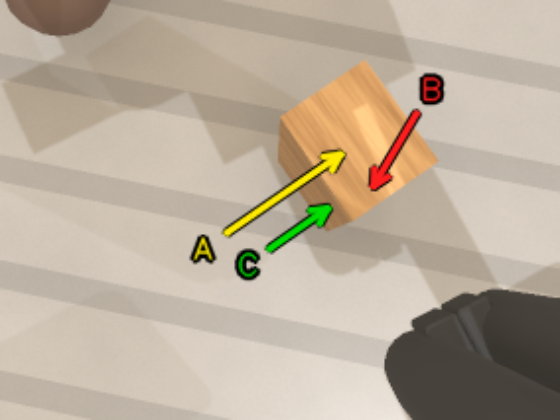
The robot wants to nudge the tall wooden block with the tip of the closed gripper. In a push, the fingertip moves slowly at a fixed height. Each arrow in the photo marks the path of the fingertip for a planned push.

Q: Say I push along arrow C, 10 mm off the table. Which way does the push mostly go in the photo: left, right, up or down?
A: right

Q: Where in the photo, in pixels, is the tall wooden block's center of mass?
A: (342, 160)

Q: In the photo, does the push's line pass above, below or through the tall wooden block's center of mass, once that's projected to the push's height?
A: Below it

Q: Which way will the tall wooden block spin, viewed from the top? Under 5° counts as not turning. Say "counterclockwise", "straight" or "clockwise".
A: counterclockwise
